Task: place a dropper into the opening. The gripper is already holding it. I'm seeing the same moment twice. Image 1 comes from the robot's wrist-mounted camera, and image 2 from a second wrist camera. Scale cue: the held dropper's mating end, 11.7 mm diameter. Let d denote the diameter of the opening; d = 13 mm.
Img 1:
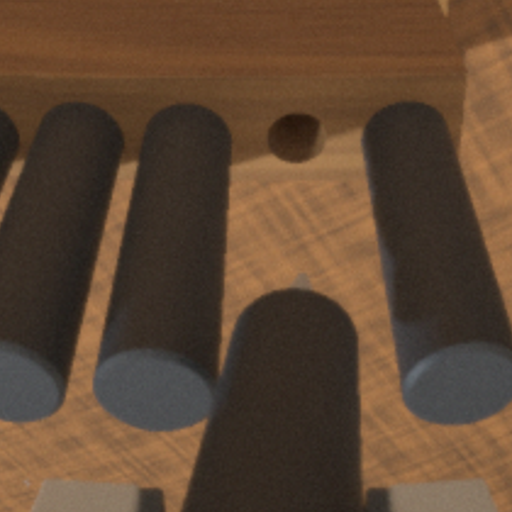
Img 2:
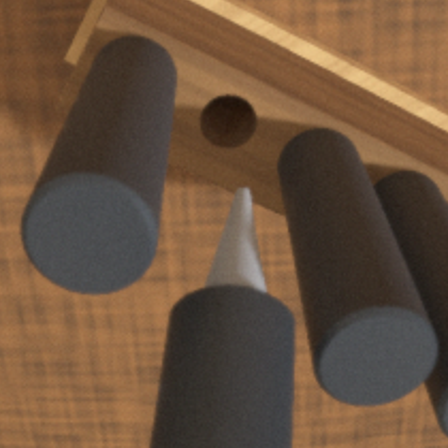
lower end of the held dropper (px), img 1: (302, 278)
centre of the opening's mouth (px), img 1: (296, 138)
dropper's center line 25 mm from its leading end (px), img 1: (295, 335)
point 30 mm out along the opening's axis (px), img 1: (301, 222)
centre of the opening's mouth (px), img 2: (228, 121)
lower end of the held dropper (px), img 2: (242, 192)
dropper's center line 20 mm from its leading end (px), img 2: (235, 281)
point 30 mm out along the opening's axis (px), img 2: (231, 176)
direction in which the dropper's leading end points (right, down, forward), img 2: [0.09, -0.61, 0.79]
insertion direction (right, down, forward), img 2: [0.00, -0.31, 0.95]
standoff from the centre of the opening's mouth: 42.7 mm
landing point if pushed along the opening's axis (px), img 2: (235, 109)
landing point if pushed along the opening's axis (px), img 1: (295, 151)
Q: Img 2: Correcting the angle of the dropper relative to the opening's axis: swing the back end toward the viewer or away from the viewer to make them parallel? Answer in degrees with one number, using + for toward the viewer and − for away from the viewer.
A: 19
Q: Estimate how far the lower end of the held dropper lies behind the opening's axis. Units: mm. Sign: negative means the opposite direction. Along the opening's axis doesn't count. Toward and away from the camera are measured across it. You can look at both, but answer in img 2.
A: -2.7
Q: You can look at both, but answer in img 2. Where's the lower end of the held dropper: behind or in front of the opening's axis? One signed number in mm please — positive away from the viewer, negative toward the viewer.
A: -2.7
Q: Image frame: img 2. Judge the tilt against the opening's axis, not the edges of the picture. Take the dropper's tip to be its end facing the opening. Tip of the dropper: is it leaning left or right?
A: Right.
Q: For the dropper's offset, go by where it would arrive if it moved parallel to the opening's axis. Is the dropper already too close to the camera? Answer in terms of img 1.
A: No
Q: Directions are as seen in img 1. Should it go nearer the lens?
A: Yes
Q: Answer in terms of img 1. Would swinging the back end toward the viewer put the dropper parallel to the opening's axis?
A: no
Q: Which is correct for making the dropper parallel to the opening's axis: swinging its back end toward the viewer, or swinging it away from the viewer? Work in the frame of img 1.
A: away
